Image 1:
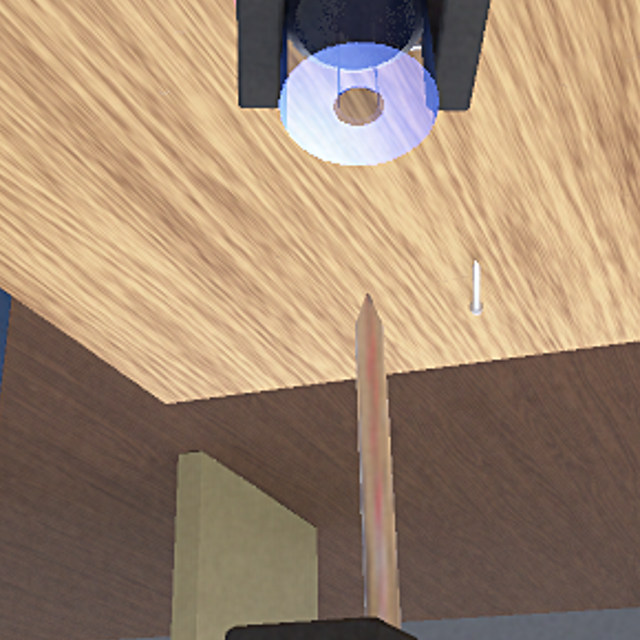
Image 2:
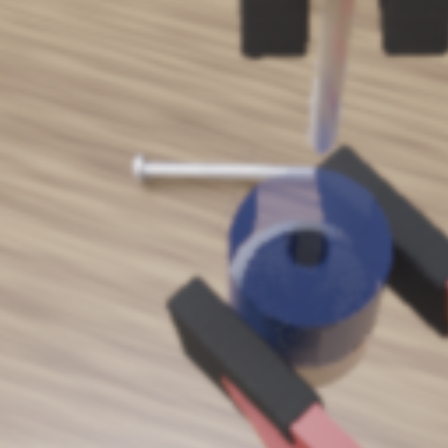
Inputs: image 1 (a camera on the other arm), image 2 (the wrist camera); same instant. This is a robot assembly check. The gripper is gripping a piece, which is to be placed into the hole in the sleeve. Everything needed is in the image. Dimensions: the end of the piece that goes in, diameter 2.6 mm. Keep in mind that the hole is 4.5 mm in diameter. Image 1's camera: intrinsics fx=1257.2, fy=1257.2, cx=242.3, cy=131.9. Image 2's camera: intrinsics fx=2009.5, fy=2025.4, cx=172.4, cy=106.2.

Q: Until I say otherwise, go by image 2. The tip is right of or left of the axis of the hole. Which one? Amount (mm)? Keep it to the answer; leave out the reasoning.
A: 0.0 mm
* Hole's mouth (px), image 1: (358, 106)
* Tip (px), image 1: (367, 294)
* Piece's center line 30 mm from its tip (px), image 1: (381, 593)
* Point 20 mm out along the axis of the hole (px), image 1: (364, 235)
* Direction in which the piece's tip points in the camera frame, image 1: [0.04, -0.65, 0.76]
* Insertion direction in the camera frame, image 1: [0.04, -0.65, 0.76]
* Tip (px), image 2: (320, 153)
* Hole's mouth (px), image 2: (309, 245)
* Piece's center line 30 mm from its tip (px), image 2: (337, 20)
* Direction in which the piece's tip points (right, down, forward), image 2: [0.02, 0.37, 0.93]
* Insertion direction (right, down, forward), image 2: [0.02, 0.37, 0.93]
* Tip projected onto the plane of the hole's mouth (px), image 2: (309, 245)
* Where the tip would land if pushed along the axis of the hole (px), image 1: (358, 106)
